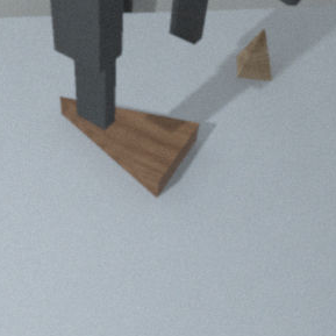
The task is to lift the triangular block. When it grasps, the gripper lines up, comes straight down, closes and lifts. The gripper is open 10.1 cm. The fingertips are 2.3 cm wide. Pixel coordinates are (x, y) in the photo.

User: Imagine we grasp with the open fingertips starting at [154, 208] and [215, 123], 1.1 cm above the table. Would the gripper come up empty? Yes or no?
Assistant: No
